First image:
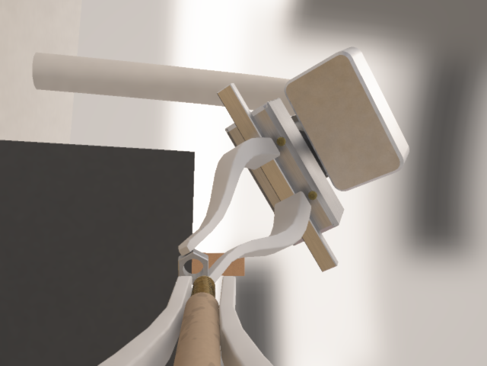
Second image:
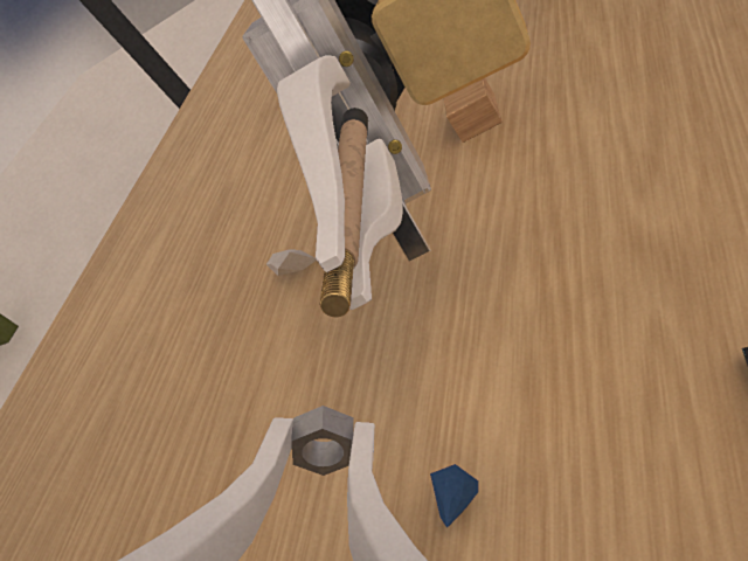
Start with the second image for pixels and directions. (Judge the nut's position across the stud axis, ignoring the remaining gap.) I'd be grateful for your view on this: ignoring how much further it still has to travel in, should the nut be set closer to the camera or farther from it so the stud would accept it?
closer
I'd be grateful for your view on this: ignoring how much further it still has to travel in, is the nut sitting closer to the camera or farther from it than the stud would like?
farther
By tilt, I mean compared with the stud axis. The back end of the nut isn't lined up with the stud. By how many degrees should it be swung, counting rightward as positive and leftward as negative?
-3.0°
